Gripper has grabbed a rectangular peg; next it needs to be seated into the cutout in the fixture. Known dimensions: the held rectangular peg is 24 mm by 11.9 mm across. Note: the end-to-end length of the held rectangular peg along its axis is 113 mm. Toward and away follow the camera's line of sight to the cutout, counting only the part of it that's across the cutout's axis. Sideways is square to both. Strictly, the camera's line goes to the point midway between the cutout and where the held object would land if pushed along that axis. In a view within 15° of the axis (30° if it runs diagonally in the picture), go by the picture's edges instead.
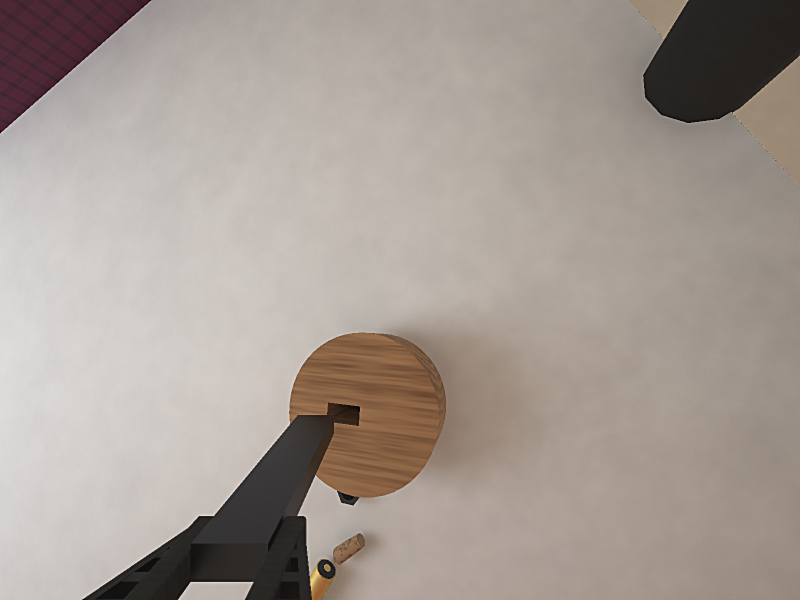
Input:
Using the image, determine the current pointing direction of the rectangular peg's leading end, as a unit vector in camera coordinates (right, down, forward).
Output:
[0.00, 0.00, 1.00]
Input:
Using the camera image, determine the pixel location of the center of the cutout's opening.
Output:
(343, 414)
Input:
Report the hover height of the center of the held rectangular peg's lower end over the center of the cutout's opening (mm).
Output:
33
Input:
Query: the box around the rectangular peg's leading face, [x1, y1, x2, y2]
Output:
[297, 415, 334, 433]
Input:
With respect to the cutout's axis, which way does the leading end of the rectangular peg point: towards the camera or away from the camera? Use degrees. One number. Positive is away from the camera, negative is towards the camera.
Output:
+10
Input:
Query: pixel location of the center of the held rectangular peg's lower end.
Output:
(315, 424)
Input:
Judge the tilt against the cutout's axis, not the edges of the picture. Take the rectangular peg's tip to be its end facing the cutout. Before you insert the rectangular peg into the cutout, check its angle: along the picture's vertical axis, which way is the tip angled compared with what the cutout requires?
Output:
Up
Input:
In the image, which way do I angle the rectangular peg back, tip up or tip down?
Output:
Tip down
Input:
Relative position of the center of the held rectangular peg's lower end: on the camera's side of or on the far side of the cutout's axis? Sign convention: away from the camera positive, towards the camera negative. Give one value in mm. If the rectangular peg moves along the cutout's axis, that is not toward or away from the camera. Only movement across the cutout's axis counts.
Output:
+4
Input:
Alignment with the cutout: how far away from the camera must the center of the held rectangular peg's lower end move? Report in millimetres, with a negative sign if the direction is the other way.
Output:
-4
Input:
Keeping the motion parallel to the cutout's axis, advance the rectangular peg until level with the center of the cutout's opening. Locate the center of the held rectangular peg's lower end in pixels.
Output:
(337, 413)
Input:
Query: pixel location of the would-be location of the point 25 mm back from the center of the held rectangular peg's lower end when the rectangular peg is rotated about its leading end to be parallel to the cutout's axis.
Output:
(295, 434)
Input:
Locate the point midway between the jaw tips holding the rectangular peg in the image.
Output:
(252, 530)
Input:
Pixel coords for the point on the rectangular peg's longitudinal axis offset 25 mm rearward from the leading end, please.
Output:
(305, 440)
